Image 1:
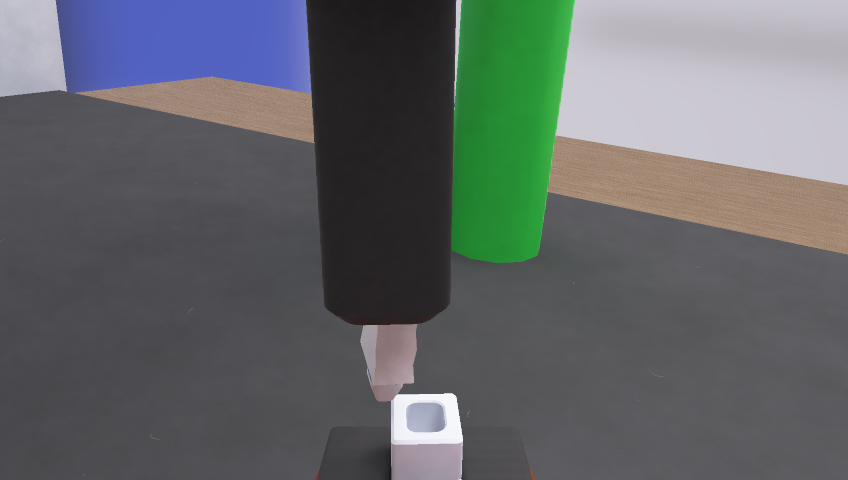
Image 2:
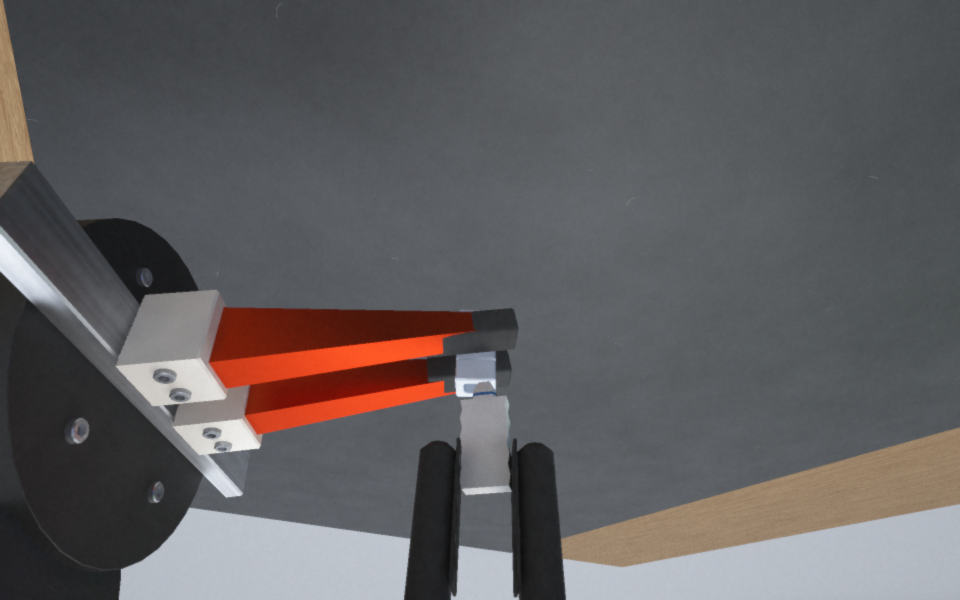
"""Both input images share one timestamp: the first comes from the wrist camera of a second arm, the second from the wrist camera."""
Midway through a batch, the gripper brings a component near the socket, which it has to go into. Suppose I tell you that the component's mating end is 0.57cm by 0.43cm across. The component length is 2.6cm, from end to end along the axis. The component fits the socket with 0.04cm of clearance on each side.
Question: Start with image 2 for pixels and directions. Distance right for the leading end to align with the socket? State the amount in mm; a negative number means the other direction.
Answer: -2

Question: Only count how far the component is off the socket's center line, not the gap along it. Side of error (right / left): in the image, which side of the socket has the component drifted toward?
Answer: Right

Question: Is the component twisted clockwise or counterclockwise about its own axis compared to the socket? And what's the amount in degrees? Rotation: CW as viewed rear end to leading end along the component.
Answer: 11° counterclockwise

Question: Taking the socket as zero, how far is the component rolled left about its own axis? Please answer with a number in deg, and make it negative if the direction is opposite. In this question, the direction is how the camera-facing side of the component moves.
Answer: 11

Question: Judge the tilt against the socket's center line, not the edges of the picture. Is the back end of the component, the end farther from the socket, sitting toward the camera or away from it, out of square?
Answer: Away from it

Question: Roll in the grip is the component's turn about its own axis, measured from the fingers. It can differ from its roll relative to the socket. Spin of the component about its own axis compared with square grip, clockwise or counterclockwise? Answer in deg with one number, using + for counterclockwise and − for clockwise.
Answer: 10

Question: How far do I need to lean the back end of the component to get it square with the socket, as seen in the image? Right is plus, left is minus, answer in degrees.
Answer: -2°

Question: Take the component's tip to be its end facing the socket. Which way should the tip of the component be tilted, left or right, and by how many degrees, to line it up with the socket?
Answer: Right, 2 degrees

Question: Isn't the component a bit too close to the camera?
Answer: Yes

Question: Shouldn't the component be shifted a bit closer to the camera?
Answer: No

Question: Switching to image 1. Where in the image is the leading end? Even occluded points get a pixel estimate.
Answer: (383, 394)

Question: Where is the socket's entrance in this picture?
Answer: (425, 415)

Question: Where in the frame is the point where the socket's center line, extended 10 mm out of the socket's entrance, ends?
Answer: (425, 349)

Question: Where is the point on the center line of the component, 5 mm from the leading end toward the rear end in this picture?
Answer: (385, 361)

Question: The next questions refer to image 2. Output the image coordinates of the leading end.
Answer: (484, 383)

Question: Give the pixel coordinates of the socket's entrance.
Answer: (475, 388)

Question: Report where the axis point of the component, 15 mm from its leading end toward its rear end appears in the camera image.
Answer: (485, 441)

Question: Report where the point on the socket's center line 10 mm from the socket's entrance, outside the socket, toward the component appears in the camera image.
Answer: (474, 423)

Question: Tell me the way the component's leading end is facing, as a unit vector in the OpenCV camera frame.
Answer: [-0.01, -0.80, 0.60]

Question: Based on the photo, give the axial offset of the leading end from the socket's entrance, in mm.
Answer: 2

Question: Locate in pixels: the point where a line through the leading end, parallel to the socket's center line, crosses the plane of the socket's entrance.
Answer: (484, 377)

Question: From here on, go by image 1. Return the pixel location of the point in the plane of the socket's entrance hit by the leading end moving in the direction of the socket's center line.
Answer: (383, 405)

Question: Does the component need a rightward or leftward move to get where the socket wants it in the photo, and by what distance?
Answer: Rightward, 5 mm
